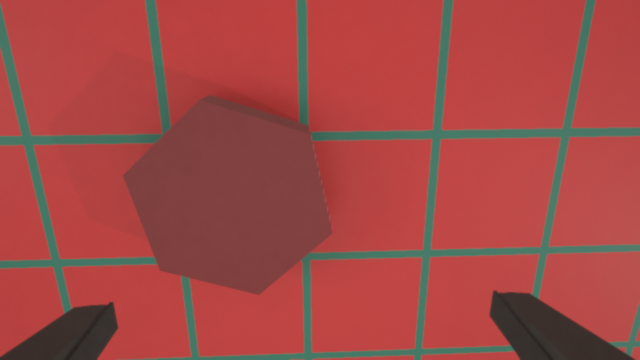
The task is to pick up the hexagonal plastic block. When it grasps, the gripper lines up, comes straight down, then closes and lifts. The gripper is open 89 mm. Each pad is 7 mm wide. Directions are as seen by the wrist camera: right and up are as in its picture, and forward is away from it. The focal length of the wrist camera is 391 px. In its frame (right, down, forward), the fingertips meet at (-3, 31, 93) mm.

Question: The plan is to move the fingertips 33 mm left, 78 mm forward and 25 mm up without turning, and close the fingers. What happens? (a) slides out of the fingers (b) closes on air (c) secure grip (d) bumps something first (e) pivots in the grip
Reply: c

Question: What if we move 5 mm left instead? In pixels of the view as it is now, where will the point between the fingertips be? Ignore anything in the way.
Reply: (287, 308)

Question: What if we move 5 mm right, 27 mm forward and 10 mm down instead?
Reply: (325, 313)

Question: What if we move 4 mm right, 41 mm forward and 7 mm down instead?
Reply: (323, 288)

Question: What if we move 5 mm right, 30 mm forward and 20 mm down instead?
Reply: (325, 341)

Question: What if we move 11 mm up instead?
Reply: (307, 261)

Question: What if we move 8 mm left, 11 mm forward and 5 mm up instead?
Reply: (278, 274)

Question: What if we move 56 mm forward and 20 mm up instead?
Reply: (311, 207)
